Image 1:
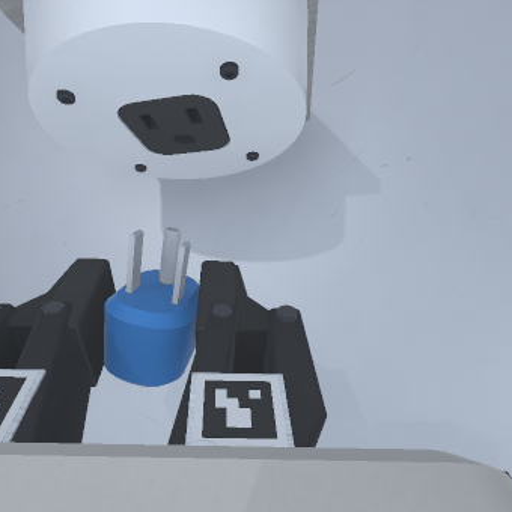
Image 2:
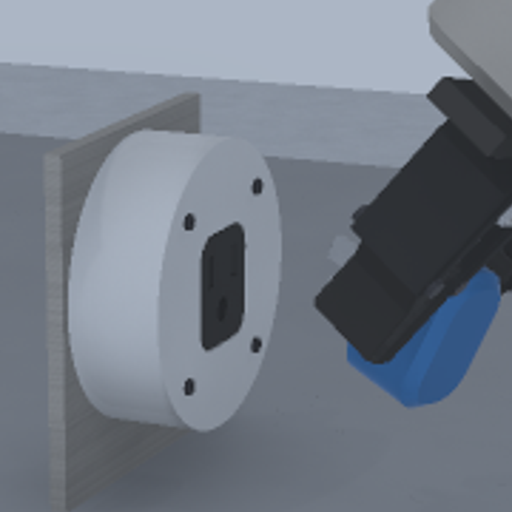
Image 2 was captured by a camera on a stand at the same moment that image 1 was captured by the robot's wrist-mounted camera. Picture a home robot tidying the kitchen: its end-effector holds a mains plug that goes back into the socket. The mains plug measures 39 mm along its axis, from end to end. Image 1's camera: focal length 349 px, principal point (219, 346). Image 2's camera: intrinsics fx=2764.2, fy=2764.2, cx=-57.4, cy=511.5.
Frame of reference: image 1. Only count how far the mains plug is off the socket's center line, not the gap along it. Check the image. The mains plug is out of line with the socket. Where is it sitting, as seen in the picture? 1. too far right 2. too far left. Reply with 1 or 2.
2
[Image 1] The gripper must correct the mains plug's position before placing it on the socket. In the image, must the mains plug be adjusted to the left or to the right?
To the right
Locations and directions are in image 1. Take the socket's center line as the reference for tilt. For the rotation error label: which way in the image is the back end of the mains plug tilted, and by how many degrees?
Left, 8.0°
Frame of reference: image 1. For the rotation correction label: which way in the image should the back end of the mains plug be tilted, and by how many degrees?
Right, 8.0°
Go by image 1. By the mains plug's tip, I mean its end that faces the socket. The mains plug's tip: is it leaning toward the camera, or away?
toward
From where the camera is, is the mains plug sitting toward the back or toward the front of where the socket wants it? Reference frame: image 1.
front
